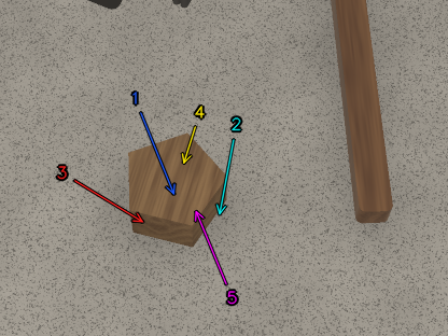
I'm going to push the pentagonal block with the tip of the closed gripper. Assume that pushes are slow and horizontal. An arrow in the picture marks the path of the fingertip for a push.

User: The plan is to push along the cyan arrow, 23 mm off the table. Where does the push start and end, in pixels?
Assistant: From (233, 139) to (219, 213)

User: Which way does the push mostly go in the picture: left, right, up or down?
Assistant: down

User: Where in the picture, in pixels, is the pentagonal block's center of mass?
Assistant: (173, 191)

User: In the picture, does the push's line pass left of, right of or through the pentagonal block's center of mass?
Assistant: Right of it

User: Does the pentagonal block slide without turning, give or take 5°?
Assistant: No.
